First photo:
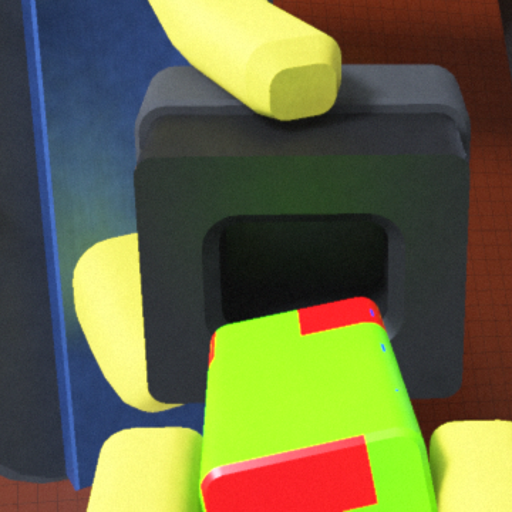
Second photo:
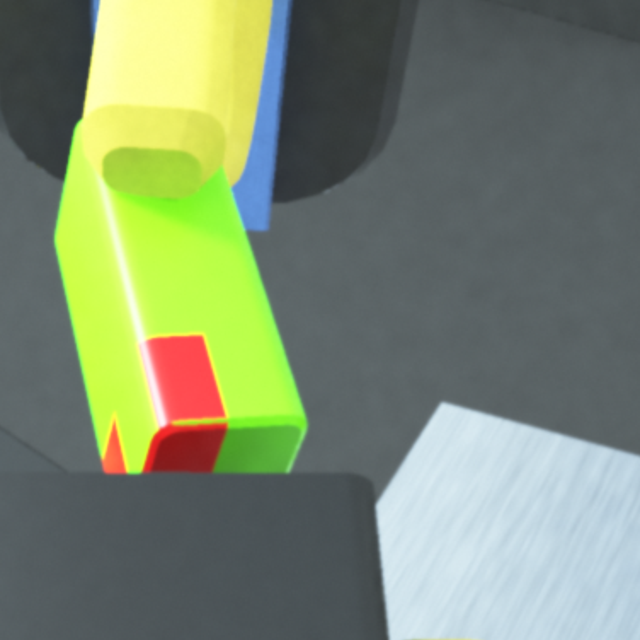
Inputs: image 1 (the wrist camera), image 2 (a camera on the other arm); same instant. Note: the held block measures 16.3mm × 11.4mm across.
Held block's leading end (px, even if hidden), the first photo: [303, 365]
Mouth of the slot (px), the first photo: [304, 283]
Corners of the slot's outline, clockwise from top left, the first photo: [217, 229], [389, 227], [388, 334], [221, 337]
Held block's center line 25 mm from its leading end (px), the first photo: [318, 480]
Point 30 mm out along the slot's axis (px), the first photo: [302, 464]
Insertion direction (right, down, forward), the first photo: [-0.05, -0.36, 0.93]
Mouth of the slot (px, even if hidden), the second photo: [147, 593]
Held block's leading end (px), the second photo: [212, 491]
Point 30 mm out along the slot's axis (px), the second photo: [148, 251]
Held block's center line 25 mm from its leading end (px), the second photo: [145, 238]
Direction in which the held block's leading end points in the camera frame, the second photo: [0.21, 0.74, -0.64]
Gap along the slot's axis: 7.9 mm
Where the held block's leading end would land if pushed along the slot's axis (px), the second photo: [215, 593]
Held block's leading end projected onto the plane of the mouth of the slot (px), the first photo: [303, 323]

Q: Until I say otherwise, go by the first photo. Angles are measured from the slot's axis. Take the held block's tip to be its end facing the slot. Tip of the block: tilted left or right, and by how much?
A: Left by 3°

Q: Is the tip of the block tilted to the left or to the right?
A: The tip is tilted to the left.

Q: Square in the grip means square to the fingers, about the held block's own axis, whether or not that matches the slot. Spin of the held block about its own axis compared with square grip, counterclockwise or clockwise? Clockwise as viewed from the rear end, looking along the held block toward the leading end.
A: Counterclockwise

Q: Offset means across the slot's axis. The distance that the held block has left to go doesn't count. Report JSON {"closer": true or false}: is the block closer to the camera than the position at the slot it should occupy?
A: {"closer": false}

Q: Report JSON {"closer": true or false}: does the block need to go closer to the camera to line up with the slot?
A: {"closer": true}

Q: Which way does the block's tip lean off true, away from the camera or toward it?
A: Away

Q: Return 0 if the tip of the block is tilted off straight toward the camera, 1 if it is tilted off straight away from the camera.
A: 1

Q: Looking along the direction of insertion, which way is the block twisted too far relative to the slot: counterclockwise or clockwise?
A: counterclockwise

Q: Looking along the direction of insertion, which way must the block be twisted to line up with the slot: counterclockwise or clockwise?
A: clockwise

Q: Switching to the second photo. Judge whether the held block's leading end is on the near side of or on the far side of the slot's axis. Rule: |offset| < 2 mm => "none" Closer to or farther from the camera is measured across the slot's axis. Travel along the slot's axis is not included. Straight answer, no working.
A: none

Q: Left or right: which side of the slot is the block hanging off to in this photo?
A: right

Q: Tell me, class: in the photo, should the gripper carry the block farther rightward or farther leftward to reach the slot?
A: It should carry it farther leftward.
